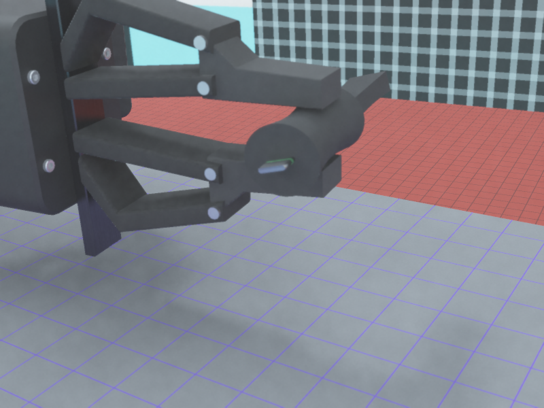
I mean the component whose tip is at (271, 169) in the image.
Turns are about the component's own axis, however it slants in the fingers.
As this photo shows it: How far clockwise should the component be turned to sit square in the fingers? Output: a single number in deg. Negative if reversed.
14
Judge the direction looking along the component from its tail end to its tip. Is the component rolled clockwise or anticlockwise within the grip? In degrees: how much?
14° clockwise
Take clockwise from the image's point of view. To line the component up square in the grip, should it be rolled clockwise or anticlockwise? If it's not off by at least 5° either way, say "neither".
Clockwise
